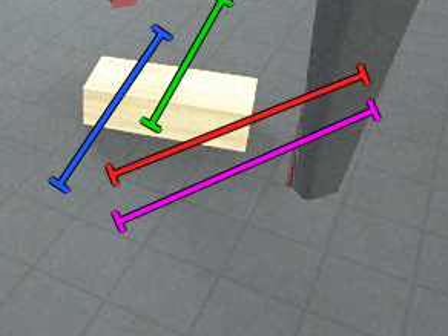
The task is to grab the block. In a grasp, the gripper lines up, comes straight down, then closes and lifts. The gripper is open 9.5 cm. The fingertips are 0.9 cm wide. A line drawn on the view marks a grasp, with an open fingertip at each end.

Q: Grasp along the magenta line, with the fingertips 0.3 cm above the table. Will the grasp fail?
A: Yes
